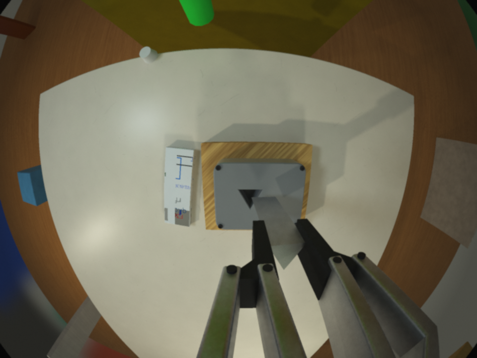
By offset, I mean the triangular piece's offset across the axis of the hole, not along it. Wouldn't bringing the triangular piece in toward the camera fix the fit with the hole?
Yes
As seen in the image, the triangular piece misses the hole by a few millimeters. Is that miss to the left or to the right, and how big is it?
To the right, 10.7 mm
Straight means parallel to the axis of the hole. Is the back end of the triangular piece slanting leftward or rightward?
It slants rightward.
